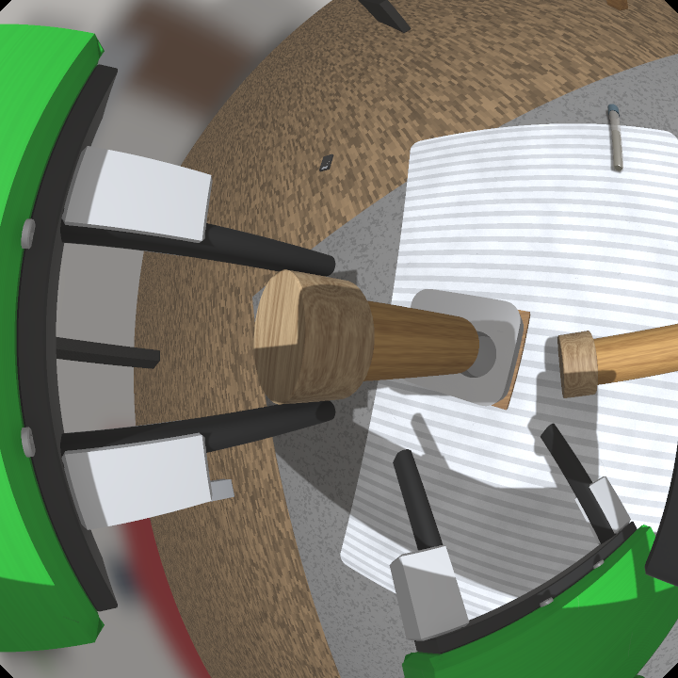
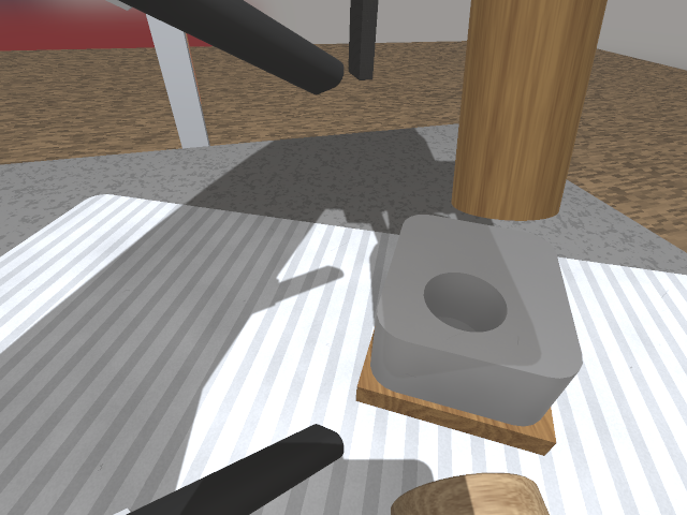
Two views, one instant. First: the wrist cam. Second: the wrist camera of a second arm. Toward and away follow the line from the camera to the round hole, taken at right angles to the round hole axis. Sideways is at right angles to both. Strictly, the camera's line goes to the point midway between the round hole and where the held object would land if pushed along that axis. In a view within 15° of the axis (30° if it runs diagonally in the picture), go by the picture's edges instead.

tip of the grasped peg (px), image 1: (454, 345)
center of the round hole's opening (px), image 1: (474, 354)
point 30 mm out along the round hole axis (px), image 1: (461, 350)
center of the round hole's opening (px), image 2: (464, 299)
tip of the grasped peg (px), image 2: (502, 204)
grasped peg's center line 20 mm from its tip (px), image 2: (514, 132)
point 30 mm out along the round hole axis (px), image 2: (488, 231)
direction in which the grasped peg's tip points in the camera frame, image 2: [0.03, 0.91, 0.42]
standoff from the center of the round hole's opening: 39.0 mm
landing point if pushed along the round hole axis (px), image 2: (469, 297)
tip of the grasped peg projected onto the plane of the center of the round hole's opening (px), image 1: (472, 351)
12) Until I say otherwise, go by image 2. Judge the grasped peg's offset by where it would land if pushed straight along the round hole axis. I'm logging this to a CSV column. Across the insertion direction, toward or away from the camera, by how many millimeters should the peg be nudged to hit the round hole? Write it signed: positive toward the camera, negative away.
1.7
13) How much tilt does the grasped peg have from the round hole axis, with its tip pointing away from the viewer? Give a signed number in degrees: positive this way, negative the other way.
-12
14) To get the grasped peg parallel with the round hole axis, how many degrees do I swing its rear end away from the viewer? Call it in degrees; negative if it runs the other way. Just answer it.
-12
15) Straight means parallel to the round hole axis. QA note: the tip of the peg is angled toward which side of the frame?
Right
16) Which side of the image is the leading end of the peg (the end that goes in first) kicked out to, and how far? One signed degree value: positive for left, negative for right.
-10°
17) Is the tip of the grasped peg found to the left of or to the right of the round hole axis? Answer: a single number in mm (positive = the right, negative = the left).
1.2
